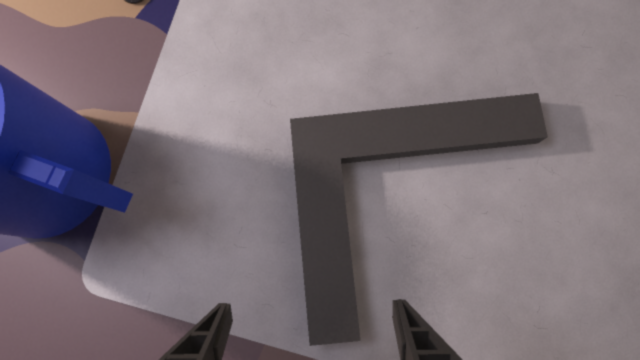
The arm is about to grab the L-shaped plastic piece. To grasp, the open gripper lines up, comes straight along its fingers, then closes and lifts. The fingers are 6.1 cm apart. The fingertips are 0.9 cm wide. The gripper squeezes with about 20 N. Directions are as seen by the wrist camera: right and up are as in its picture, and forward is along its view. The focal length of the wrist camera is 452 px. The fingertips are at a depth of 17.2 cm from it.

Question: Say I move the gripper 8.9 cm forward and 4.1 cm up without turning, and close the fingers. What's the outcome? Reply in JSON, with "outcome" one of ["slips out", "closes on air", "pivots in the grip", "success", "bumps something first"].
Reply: {"outcome": "closes on air"}
